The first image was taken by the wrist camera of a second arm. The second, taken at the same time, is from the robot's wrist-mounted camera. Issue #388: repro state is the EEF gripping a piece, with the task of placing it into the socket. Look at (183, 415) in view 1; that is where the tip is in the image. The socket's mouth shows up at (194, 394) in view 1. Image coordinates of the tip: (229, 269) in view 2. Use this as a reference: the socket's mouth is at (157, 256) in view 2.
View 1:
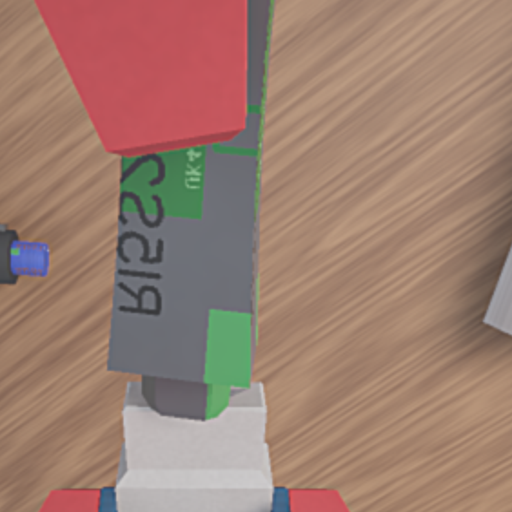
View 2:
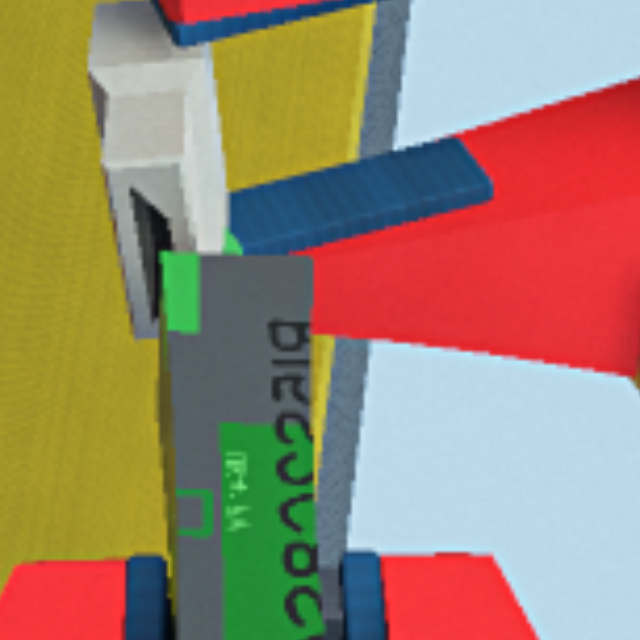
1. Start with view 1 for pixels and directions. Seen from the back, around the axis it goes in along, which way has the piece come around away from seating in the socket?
Clockwise

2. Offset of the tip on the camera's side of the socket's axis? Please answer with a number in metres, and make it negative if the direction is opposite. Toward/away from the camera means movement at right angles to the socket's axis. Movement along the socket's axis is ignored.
0.0054

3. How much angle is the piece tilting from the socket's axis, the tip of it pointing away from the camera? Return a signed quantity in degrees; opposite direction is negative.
1

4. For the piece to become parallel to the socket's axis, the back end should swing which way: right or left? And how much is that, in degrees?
3° left

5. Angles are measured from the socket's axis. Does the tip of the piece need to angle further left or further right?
Further right
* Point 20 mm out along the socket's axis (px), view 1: (195, 236)
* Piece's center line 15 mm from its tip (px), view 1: (188, 298)
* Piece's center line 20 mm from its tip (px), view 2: (235, 443)
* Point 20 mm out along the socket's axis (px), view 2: (148, 438)
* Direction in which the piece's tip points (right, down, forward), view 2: [-0.01, -0.64, 0.77]
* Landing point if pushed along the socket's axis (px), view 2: (229, 263)
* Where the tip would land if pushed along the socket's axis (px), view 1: (183, 420)
